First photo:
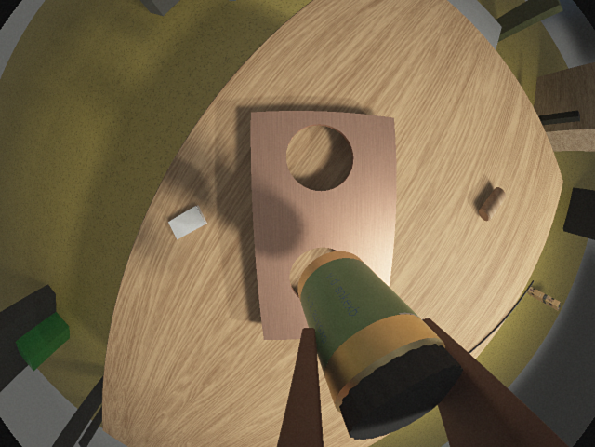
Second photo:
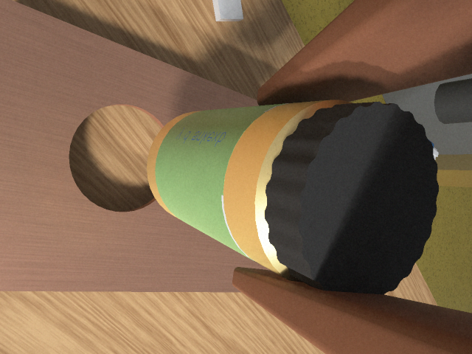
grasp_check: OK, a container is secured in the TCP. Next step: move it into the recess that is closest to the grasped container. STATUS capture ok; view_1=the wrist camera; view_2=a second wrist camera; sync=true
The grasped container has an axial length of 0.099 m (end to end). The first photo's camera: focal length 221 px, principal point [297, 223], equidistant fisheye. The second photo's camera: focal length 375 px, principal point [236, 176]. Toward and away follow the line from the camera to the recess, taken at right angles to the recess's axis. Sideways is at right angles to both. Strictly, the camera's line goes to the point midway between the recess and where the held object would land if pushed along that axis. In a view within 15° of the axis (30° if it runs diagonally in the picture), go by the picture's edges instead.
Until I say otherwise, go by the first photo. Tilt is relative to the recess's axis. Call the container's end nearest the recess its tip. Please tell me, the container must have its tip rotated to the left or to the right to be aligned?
To the right.
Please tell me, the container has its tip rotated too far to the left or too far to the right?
Too far to the left.
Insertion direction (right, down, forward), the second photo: [-0.60, -0.03, 0.80]
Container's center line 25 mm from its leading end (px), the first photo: [346, 304]
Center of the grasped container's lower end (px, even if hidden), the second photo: [199, 166]
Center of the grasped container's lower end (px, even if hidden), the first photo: [333, 283]
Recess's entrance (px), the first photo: [321, 277]
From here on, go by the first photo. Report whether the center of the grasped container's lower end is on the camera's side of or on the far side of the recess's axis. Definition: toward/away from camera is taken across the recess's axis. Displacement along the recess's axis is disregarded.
Camera's side
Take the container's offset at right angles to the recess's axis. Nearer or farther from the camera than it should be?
nearer
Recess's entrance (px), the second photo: [126, 158]
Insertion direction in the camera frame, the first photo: [-0.06, -0.18, 0.98]
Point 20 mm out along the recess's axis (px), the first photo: [324, 287]
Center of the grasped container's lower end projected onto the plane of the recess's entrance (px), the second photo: [154, 165]
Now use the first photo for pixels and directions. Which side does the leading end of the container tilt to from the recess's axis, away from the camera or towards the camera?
Towards
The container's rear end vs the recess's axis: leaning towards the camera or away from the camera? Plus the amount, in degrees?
7° away
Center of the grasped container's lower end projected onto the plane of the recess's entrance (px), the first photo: [321, 260]
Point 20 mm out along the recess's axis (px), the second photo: [141, 158]
